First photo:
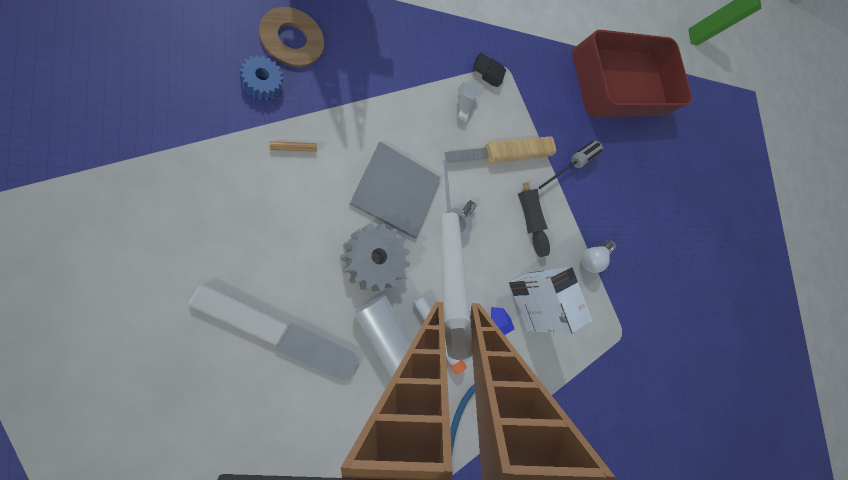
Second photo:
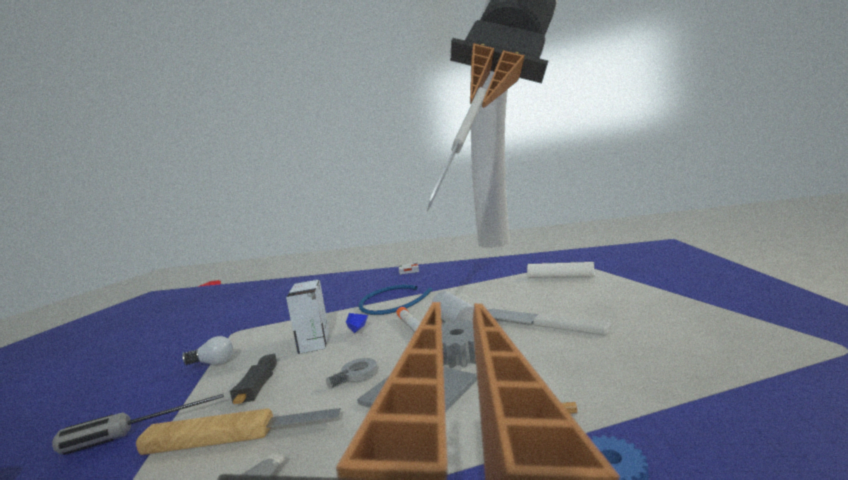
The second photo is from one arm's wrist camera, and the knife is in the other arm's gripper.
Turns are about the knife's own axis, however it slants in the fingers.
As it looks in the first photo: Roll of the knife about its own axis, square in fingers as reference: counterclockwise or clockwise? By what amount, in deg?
9 degrees counterclockwise

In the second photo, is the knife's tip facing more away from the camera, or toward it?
Toward
